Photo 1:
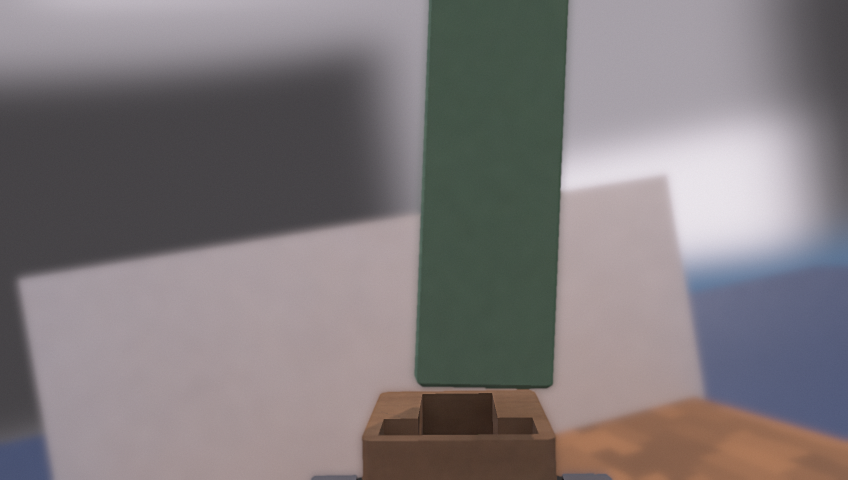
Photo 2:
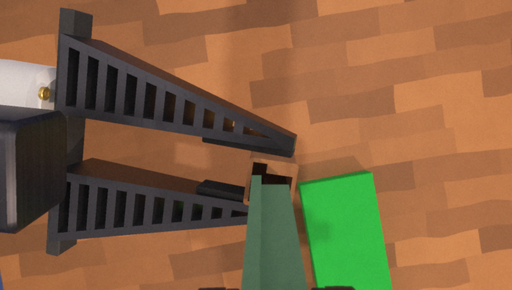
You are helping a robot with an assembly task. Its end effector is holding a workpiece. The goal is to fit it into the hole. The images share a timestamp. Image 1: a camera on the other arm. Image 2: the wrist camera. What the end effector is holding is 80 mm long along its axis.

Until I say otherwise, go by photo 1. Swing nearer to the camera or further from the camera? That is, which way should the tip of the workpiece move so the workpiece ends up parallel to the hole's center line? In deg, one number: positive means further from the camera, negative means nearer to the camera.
1

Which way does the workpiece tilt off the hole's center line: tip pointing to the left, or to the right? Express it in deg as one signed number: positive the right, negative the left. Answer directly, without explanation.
-3

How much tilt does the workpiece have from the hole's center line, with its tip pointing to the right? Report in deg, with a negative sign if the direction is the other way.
-3

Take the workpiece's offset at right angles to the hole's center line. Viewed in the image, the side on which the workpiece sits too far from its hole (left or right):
Right

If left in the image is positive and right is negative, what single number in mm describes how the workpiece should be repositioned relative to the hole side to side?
+1.6 mm

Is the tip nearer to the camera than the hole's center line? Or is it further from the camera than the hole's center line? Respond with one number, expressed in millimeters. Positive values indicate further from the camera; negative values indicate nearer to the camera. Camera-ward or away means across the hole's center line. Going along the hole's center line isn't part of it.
0.1

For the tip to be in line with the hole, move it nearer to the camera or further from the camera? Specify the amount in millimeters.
Nearer, 0.1 mm

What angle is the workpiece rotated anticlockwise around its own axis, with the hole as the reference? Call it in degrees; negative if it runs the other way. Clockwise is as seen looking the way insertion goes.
8

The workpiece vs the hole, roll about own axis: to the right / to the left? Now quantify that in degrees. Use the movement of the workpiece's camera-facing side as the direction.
Right, 8°

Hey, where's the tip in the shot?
(473, 375)

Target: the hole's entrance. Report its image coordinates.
(457, 412)

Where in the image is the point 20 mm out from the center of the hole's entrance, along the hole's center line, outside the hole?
(452, 199)

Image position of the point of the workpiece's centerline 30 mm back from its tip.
(486, 56)

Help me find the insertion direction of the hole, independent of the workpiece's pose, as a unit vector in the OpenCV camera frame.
[0.02, 1.00, 0.03]

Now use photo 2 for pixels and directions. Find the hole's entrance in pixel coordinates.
(270, 184)

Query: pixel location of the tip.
(270, 192)

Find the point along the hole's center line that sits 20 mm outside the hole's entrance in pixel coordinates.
(270, 203)

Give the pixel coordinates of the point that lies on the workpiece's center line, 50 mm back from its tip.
(273, 278)

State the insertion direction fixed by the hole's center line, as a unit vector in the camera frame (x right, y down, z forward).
[0.03, -0.17, 0.98]

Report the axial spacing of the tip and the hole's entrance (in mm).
3.4 mm

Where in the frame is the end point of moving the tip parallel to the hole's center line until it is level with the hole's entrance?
(270, 189)

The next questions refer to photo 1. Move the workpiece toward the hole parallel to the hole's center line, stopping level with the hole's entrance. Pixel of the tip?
(474, 411)

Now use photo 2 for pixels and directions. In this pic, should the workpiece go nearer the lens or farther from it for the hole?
Nearer

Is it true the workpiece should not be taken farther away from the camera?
Yes
